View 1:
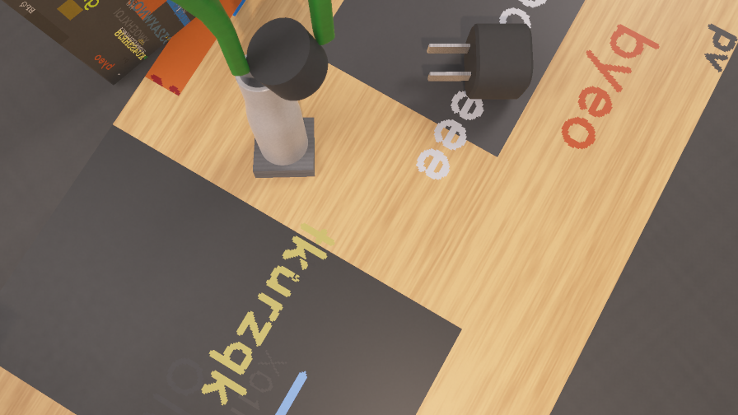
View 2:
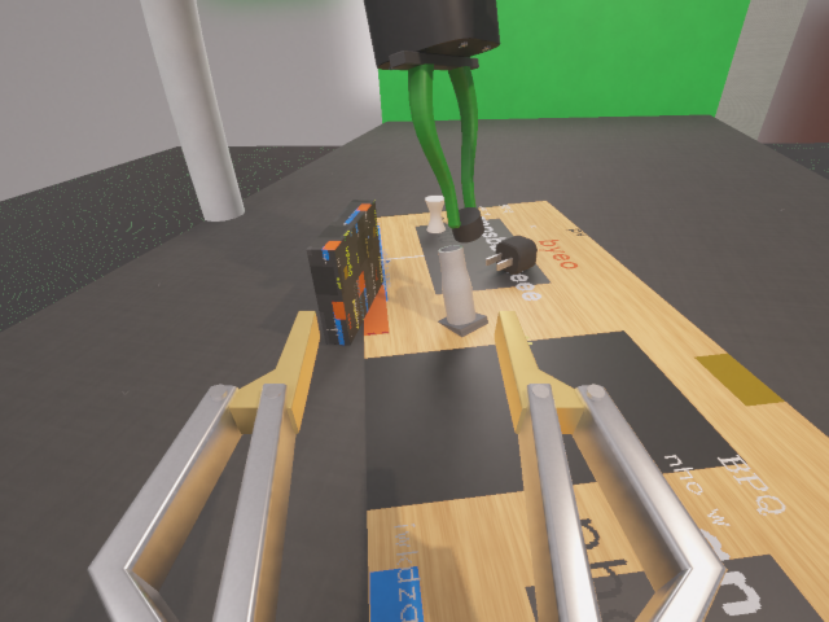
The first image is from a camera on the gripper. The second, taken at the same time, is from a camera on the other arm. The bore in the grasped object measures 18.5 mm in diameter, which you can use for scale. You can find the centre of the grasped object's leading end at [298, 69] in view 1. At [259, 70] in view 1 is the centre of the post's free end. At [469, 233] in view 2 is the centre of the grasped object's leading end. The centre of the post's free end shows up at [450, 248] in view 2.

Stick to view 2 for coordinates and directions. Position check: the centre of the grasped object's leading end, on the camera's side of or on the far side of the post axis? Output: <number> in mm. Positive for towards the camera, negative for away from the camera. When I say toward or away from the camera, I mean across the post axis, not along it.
-5.3
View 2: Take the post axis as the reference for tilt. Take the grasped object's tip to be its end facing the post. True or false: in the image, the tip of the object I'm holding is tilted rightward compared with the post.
True
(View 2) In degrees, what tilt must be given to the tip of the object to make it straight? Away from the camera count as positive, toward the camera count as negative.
-21°
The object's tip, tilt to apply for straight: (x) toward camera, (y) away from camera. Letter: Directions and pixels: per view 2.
x
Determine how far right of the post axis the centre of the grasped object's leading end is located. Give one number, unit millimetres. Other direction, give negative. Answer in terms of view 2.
14.3
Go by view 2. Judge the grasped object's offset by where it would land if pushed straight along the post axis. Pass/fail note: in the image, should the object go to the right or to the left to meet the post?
To the left
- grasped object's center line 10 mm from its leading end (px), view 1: [283, 56]
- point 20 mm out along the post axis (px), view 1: [246, 30]
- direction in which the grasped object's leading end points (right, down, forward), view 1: [0.32, 0.15, 0.94]
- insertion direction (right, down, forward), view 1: [0.00, 0.36, 0.93]
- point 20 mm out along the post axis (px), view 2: [445, 219]
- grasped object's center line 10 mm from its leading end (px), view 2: [465, 221]
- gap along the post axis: 6.9 mm
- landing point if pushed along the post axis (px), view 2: [470, 243]
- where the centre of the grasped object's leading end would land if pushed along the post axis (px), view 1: [300, 82]
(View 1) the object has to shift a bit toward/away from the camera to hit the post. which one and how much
away, 8.7 mm
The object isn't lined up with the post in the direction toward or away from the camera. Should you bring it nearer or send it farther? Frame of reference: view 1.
Farther
